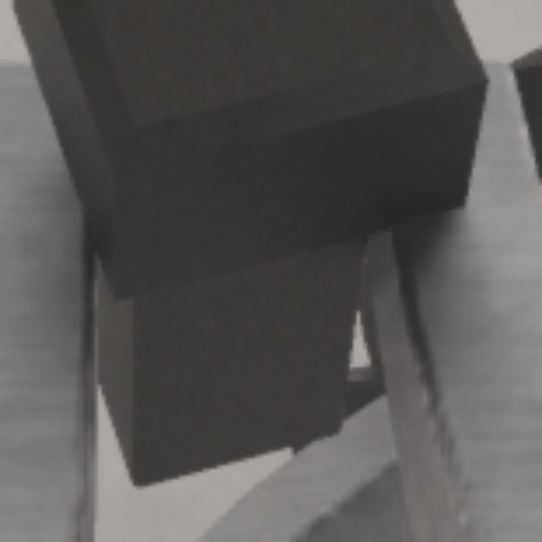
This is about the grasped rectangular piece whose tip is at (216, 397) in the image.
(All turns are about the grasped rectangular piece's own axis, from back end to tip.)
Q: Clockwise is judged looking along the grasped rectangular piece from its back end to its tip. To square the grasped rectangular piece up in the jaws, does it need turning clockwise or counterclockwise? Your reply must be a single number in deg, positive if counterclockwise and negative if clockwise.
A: -16
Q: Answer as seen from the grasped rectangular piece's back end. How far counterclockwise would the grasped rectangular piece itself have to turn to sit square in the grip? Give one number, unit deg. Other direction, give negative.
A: -16
